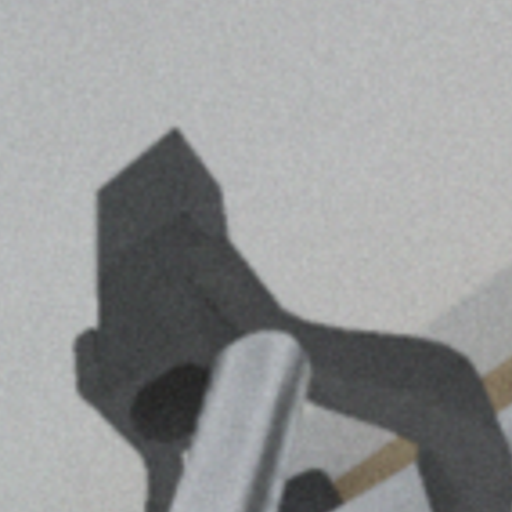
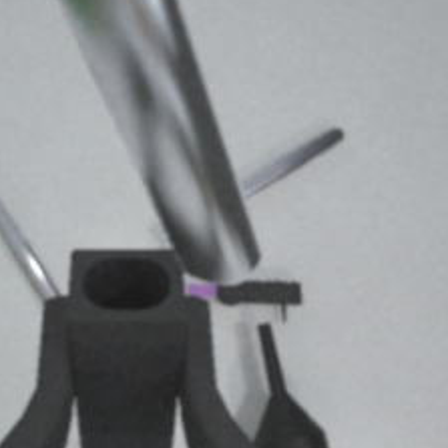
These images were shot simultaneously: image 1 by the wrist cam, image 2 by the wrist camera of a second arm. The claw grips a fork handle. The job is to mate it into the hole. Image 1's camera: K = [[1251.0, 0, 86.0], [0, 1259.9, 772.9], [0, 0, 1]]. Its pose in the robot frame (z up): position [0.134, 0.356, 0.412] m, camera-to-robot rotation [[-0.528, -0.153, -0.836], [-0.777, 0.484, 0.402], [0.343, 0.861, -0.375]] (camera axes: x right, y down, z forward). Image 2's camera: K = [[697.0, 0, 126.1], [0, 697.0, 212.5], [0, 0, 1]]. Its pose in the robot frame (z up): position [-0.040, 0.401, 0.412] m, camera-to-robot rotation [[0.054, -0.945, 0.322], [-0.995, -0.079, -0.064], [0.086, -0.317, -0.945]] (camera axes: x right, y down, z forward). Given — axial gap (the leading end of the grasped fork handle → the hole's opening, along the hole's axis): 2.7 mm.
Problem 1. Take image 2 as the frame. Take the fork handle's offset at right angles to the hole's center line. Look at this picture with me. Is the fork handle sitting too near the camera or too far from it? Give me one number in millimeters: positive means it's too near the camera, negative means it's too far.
-2.2 mm
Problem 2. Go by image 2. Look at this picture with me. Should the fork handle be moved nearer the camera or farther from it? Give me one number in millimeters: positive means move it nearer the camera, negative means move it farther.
+2.2 mm
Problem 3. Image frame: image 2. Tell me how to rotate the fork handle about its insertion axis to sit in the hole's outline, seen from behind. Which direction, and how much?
Counterclockwise, 20 degrees
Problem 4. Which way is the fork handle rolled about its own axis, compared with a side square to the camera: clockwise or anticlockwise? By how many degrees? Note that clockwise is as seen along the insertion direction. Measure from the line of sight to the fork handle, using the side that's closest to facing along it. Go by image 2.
31° clockwise
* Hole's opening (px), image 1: (176, 404)
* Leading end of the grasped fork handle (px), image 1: (268, 349)
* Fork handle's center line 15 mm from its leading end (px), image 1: (246, 429)
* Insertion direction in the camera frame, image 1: [0.00, -0.76, 0.66]
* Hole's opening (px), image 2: (126, 283)
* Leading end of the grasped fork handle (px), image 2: (225, 270)
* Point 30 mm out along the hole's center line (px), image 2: (126, 136)
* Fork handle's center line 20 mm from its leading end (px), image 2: (190, 182)
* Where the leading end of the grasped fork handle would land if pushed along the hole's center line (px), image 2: (224, 281)
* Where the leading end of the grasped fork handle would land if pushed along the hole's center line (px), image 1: (266, 338)
